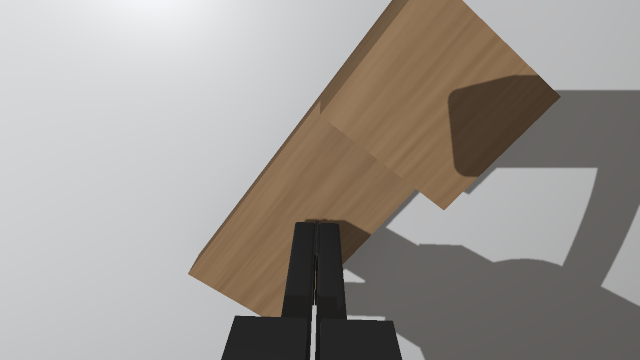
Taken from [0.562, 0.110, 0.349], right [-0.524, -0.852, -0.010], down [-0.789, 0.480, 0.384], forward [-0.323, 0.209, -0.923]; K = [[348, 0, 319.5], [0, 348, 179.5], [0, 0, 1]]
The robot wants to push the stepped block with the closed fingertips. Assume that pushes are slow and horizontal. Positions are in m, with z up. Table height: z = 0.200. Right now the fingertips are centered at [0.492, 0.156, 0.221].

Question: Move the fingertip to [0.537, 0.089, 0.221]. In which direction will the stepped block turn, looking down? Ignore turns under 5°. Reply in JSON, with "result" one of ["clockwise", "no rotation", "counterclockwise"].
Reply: {"result": "no rotation"}
